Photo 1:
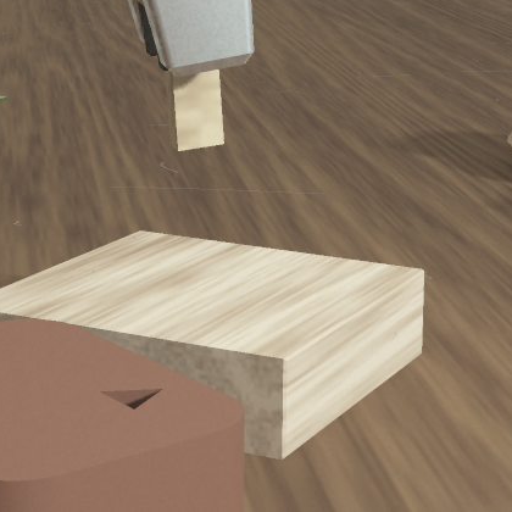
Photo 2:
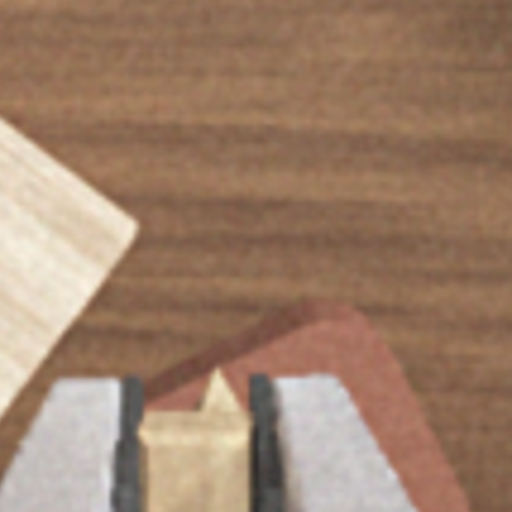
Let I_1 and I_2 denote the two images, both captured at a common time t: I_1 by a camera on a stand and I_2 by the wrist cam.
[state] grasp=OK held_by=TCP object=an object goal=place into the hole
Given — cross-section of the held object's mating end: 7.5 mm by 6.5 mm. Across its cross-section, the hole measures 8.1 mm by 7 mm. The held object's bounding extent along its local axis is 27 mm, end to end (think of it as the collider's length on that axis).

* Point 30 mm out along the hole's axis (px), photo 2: (296, 486)
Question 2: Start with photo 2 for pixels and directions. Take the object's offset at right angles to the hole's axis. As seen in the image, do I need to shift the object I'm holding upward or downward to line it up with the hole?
downward
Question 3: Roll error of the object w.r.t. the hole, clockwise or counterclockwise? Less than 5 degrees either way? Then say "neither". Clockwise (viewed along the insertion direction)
Clockwise
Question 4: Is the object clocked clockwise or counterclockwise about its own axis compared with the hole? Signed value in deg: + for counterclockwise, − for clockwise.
-26
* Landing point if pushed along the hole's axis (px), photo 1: (191, 370)
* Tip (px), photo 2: (216, 408)
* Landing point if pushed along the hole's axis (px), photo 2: (213, 356)
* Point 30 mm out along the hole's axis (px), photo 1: (130, 163)
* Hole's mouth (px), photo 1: (132, 396)
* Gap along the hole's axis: 30.1 mm
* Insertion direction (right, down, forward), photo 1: [-0.03, 0.98, 0.21]
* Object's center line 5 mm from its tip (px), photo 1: (188, 107)
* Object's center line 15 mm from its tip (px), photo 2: (204, 450)
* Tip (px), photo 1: (190, 146)
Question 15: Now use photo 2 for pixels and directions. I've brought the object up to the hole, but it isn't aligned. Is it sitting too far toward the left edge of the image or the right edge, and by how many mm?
The left edge, 8.6 mm
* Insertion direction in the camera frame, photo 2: [0.01, -0.20, 0.98]
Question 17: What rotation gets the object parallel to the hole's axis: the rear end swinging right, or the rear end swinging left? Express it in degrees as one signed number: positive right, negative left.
6
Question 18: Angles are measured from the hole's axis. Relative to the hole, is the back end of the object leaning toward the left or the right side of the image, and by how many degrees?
Toward the left side, 6 degrees
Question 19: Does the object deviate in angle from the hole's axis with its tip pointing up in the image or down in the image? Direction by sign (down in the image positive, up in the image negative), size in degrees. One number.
-3
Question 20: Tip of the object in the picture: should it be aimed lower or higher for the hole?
lower
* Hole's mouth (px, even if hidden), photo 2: (281, 423)
